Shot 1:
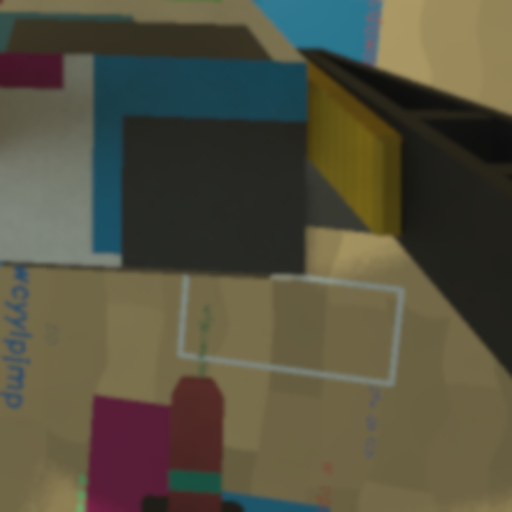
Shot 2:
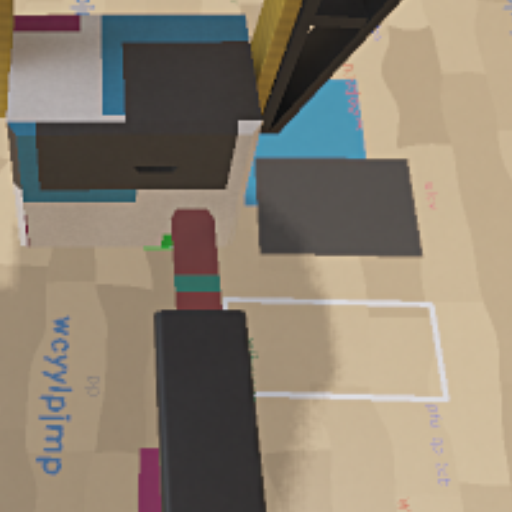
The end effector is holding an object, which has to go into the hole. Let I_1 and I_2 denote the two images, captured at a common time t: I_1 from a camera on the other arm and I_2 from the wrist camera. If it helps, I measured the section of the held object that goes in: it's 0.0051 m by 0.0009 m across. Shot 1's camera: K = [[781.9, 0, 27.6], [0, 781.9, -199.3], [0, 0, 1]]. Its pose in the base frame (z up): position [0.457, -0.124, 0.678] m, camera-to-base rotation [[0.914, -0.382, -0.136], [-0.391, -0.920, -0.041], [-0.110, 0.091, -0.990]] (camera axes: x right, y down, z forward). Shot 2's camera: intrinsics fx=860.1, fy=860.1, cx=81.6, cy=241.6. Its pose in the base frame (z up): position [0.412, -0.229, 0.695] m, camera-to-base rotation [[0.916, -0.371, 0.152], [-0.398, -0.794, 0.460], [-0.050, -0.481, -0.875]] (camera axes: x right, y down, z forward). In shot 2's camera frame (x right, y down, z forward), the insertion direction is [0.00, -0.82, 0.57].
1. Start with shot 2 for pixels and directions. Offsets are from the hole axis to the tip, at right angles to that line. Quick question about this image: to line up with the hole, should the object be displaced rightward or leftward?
It should be displaced leftward.
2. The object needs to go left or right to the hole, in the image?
Left
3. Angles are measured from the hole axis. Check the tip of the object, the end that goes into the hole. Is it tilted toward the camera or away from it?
Toward the camera
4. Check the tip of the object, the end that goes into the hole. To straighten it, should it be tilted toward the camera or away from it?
Away from it
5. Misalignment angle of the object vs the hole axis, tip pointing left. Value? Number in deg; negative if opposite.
-1
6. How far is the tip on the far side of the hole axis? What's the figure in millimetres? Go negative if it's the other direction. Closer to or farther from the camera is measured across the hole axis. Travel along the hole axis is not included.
-4.9
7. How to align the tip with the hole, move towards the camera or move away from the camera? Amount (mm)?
4.9 mm away
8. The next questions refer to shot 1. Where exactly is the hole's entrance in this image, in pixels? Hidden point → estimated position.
[157, 235]
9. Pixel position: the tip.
[197, 379]
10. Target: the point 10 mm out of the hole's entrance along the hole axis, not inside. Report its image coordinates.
[156, 332]
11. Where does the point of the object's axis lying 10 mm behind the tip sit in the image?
[194, 476]
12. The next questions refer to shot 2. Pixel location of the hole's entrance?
[155, 169]
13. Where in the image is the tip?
[191, 210]
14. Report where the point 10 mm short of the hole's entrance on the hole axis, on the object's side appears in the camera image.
[159, 232]
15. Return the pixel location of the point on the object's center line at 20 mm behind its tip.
[203, 369]
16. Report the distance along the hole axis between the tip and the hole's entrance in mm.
10.7 mm
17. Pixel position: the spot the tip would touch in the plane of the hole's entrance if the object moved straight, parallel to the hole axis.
[185, 141]
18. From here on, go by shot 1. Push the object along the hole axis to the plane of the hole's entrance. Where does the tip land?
[198, 267]
